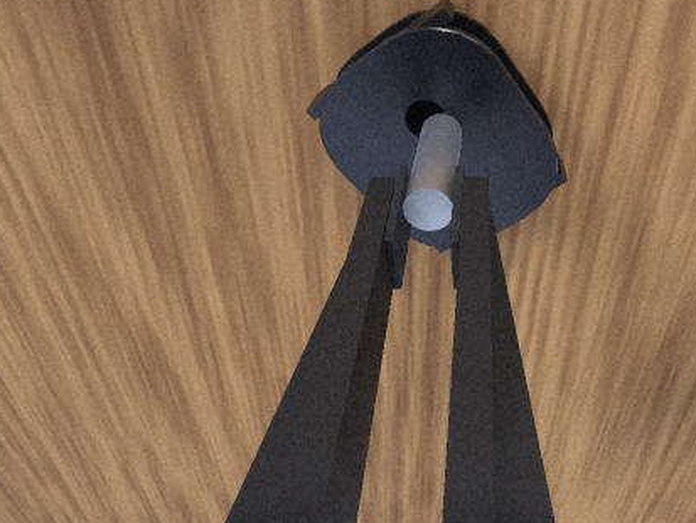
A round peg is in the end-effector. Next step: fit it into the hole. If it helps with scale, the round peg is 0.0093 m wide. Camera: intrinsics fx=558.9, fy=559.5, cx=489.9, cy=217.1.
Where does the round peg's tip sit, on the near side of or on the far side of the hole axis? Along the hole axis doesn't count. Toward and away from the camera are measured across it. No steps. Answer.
far side
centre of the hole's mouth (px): [425, 119]
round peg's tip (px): [441, 132]
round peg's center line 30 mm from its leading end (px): [429, 203]
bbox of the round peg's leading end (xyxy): [421, 113, 462, 150]
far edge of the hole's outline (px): [422, 138]
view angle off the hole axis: 25°
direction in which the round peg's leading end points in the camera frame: [0.01, -0.57, 0.82]
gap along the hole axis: 1.1 mm
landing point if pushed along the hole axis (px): [442, 130]
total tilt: 0°
